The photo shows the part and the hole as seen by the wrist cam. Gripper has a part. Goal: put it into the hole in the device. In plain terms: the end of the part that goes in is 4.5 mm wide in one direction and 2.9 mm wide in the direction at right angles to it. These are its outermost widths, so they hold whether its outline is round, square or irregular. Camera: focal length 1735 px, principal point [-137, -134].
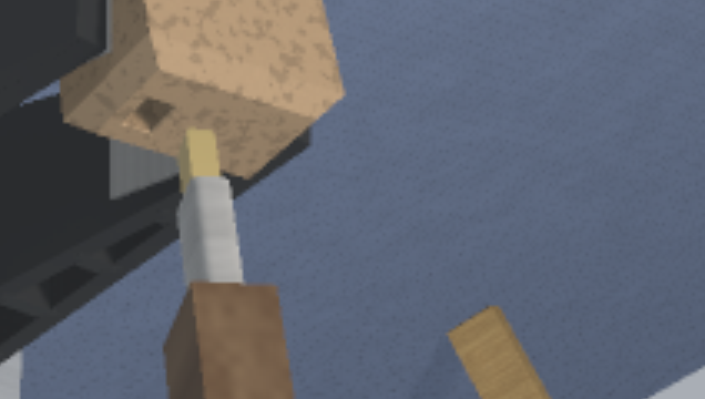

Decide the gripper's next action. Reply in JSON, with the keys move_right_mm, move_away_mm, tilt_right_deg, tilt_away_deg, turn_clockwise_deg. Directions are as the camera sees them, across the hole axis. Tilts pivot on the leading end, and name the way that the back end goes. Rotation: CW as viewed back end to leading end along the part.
{"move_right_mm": -4.3, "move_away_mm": 3.8, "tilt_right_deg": 1, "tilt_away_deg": -2, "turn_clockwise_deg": 22}
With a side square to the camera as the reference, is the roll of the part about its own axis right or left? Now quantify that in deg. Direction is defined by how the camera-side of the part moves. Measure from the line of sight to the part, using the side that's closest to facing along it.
Hard to tell from this view: probably between 3° left and 29° right. A closer look or another angle would help.
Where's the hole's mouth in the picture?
[149, 115]
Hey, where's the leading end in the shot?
[195, 138]
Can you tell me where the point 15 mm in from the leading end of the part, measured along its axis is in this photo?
[212, 269]
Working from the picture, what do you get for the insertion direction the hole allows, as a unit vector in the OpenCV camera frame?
[0.00, -0.72, 0.69]
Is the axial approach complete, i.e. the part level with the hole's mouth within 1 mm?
No
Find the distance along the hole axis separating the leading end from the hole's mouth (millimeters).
6.2
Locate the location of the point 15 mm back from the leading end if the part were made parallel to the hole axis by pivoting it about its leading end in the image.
[215, 267]
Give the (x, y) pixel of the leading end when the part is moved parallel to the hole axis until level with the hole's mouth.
[187, 89]
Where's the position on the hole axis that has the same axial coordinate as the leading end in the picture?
[156, 164]
